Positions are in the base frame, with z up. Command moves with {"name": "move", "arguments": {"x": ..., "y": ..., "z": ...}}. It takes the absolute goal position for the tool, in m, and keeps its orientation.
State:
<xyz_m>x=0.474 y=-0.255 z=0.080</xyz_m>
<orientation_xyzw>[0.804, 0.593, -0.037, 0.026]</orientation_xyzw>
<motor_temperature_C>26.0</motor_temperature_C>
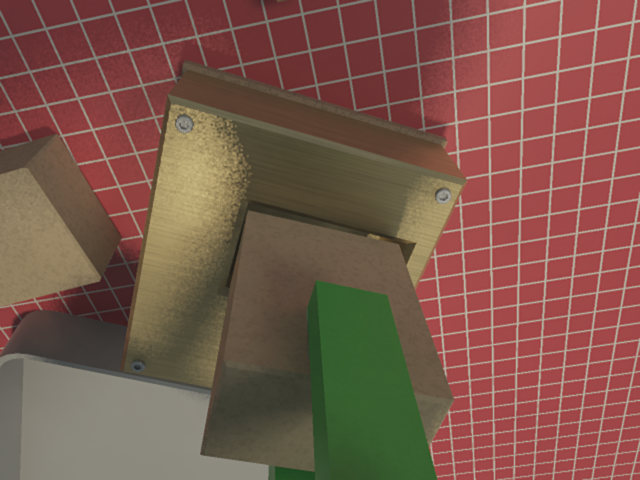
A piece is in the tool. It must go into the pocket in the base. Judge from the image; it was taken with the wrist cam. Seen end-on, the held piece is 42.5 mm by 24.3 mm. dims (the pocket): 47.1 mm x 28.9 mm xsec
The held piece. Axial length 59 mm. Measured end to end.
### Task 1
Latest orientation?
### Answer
[0.804, 0.593, -0.037, 0.026]
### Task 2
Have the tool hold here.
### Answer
{"name": "move", "arguments": {"x": 0.474, "y": -0.255, "z": 0.080}}
